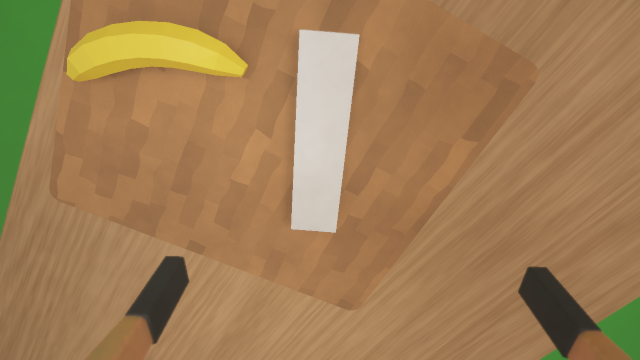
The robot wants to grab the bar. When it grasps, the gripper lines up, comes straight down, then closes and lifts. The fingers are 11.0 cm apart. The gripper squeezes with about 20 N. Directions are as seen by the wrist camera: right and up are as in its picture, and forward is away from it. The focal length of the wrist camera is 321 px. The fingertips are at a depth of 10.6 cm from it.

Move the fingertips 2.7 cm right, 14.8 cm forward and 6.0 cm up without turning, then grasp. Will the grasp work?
No.
